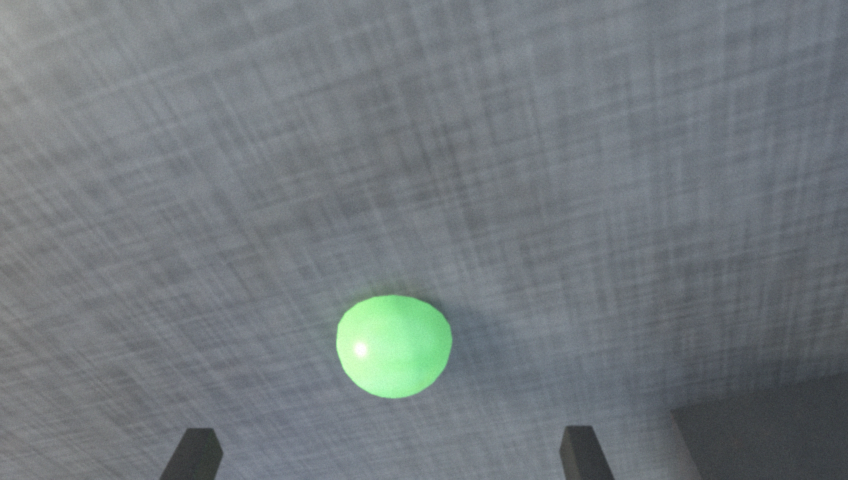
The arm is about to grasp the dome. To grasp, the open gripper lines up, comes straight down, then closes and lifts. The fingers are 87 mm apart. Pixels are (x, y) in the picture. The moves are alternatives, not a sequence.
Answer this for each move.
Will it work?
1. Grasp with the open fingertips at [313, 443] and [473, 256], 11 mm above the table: No.
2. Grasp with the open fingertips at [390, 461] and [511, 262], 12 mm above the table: No.
